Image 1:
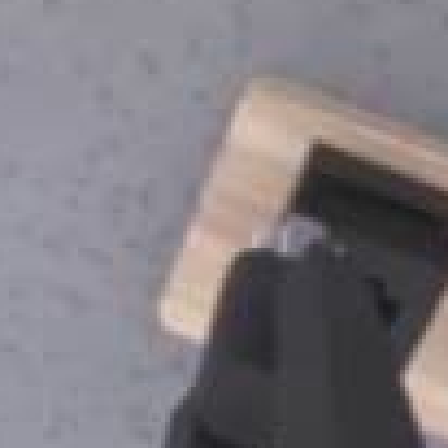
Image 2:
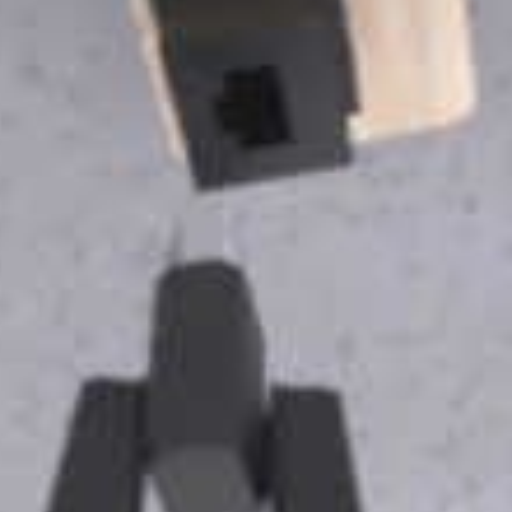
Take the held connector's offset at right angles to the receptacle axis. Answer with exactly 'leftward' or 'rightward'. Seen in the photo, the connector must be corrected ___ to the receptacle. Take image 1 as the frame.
rightward

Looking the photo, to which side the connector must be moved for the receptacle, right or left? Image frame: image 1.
Right

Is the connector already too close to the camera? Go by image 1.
Yes
